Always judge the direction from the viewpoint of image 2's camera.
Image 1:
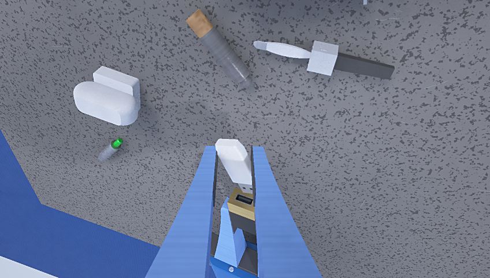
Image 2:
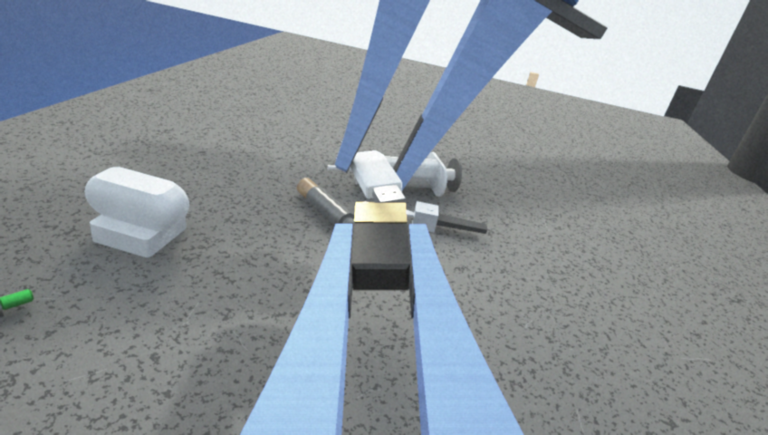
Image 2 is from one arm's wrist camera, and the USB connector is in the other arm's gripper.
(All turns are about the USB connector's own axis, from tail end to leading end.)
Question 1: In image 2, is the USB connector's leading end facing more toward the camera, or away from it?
Toward

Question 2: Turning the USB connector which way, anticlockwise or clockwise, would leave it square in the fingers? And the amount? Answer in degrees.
26° clockwise
